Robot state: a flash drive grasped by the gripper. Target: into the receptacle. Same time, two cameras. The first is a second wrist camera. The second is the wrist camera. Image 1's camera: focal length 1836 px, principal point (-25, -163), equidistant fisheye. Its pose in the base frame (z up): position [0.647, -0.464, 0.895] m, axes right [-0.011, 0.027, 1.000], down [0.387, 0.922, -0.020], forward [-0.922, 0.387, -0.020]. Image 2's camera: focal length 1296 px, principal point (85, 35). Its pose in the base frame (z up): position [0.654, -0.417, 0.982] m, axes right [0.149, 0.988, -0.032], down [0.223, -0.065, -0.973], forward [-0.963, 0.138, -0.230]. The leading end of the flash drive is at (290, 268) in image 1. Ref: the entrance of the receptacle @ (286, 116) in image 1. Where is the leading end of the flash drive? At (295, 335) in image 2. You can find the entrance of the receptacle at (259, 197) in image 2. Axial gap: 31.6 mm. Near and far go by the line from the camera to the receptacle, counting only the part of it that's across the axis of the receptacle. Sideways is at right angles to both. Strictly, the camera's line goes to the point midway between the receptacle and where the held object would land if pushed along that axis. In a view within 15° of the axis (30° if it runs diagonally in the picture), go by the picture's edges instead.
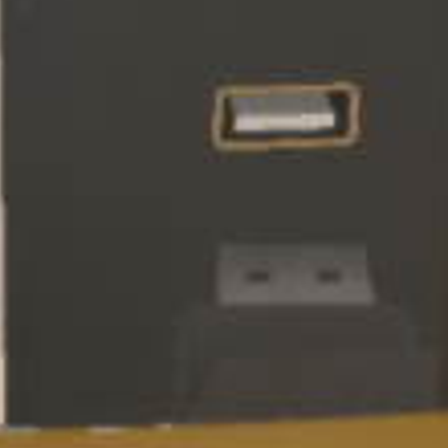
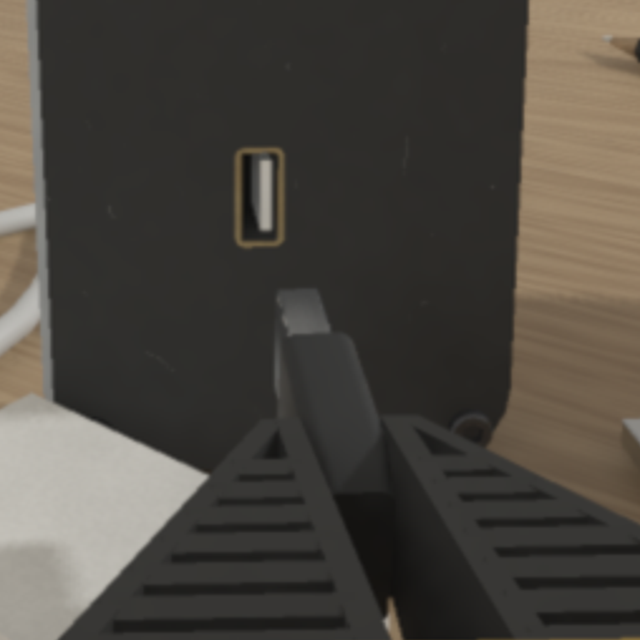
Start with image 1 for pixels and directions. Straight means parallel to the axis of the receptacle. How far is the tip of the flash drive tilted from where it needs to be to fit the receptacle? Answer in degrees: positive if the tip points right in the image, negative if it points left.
+6°
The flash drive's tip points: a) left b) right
b
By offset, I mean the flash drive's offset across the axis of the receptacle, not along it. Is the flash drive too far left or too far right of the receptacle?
left
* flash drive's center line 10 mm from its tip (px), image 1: (293, 330)
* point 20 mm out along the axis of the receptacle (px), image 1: (319, 203)
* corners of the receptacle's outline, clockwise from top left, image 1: (221, 93), (351, 89), (349, 138), (220, 143)
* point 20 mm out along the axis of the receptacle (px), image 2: (279, 257)
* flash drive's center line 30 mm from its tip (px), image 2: (347, 527)
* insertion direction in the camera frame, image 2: [0.01, -0.23, 0.97]
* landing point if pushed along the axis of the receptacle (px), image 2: (261, 227)
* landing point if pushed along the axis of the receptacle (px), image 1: (242, 120)
